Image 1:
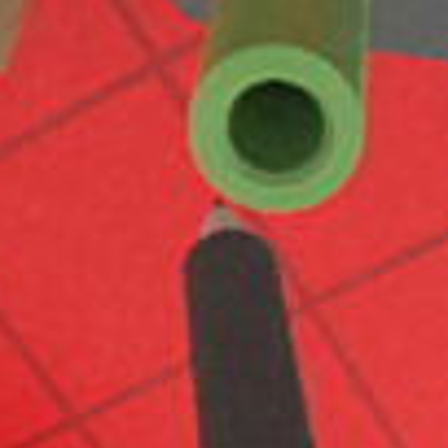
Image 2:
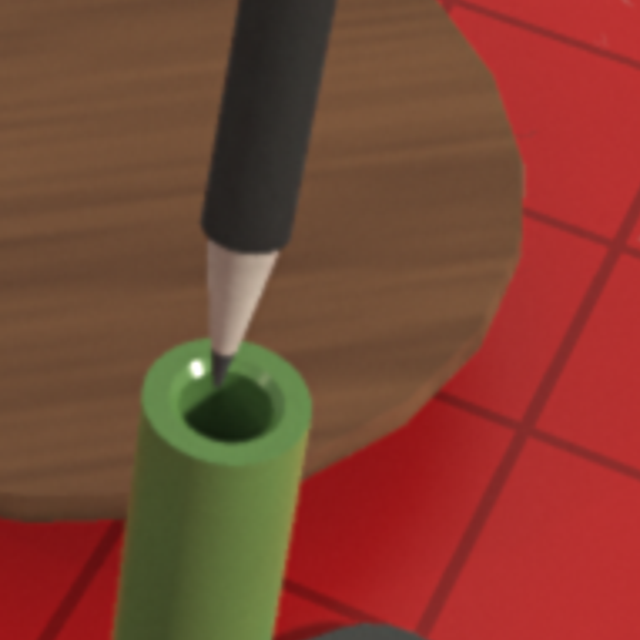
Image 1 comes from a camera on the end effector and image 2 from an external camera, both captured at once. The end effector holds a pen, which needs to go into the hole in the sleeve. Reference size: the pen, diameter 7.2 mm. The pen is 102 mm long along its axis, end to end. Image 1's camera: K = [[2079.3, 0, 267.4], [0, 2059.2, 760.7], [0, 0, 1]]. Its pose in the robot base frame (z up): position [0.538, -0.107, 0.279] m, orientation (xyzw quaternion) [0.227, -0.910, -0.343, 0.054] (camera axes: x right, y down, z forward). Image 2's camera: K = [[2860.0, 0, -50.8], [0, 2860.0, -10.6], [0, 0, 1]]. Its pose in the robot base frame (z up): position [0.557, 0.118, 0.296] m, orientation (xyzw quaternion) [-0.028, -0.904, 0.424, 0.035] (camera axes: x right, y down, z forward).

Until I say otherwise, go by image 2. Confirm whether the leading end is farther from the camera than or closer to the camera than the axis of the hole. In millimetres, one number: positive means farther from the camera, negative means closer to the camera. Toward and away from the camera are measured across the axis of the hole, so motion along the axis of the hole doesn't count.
-5.0
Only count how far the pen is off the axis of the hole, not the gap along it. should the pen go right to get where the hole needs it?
yes
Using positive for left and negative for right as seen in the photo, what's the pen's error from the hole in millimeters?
+1.0 mm
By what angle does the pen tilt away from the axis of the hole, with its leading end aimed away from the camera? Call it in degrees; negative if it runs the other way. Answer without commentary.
-9
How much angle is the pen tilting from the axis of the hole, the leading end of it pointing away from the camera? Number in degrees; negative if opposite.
-9
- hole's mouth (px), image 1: (275, 130)
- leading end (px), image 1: (218, 202)
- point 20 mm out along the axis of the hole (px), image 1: (260, 243)
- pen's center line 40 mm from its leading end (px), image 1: (252, 418)
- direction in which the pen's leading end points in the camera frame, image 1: [-0.07, -0.57, 0.82]
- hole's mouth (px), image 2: (226, 400)
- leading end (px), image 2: (216, 384)
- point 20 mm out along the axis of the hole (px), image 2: (252, 228)
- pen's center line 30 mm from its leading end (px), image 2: (274, 72)
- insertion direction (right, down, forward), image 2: [-0.04, 0.77, 0.64]
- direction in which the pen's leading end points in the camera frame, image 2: [-0.10, 0.86, 0.51]
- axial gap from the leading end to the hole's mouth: 7.0 mm
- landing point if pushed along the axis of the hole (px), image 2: (208, 442)
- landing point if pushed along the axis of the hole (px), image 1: (225, 165)
